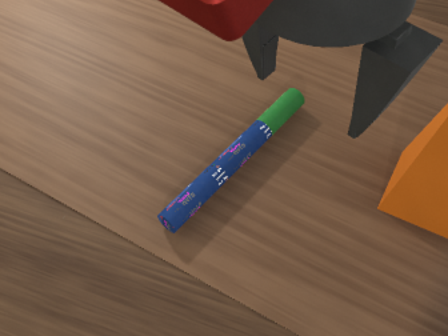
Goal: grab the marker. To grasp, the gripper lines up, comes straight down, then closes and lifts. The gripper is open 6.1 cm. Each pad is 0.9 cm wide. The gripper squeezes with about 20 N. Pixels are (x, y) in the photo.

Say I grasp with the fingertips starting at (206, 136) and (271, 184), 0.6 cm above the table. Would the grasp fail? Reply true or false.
false
